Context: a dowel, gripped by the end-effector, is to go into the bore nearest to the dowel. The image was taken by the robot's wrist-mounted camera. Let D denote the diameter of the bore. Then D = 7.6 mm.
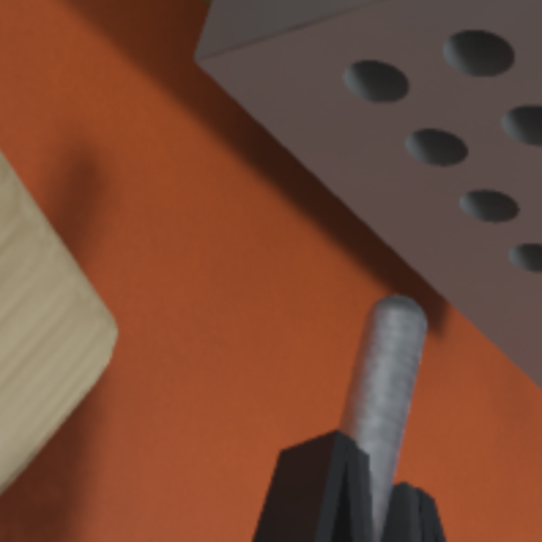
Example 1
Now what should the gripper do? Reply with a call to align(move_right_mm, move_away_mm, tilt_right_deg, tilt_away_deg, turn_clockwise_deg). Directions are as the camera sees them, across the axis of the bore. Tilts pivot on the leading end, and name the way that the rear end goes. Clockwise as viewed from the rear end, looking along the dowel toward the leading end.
align(0.0, -0.1, 0, 0, 0)
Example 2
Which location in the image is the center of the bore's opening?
(436, 148)
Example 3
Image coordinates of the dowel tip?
(401, 299)
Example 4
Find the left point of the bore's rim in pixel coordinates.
(405, 141)
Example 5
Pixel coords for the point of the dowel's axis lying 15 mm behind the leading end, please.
(373, 419)
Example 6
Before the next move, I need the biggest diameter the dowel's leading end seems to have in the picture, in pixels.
29 px
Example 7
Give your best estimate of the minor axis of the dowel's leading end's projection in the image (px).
13 px
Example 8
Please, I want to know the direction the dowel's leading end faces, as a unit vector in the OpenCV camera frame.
[0.25, -0.89, 0.37]
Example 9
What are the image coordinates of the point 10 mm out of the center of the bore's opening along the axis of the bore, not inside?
(420, 218)
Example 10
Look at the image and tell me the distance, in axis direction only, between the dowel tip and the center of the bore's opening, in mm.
20.8 mm
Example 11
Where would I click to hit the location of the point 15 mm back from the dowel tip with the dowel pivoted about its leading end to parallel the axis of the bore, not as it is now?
(373, 419)
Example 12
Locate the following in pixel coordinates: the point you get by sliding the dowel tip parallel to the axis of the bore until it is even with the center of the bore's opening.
(435, 148)
